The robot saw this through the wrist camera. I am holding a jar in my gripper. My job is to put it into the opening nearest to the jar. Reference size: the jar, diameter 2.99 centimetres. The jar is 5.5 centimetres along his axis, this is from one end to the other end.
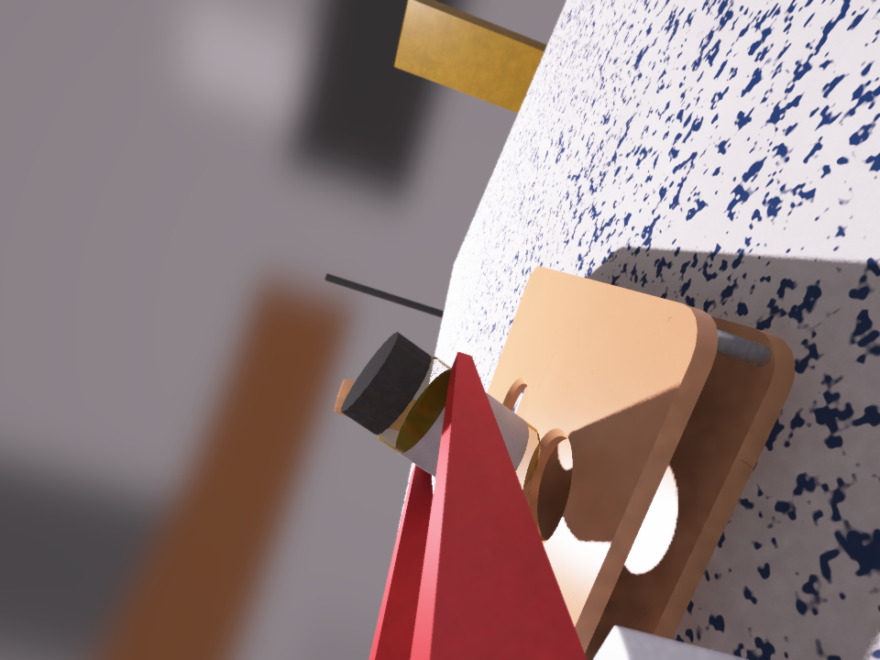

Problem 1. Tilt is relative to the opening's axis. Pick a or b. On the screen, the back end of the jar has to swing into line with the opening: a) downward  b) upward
a
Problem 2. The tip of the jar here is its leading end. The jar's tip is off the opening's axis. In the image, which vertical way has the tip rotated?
Down
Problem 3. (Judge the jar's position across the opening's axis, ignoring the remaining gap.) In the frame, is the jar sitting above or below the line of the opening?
Above
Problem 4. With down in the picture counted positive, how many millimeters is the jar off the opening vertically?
-1.8 mm
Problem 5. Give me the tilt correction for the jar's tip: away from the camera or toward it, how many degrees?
Toward the camera, 10°
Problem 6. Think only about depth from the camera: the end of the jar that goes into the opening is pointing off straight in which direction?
Away from the camera
